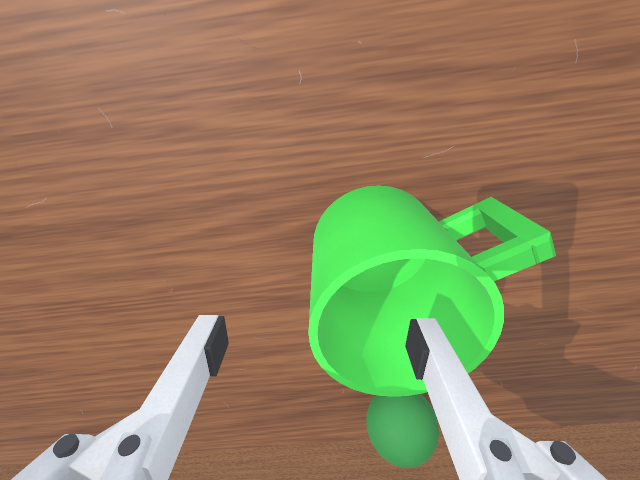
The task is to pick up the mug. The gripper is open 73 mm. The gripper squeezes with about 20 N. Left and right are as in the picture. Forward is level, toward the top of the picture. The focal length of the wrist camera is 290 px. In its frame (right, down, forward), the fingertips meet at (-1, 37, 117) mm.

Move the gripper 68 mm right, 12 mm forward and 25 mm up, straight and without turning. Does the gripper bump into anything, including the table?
No.

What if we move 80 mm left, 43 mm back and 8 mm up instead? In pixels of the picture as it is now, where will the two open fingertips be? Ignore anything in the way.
(56, 416) and (220, 418)
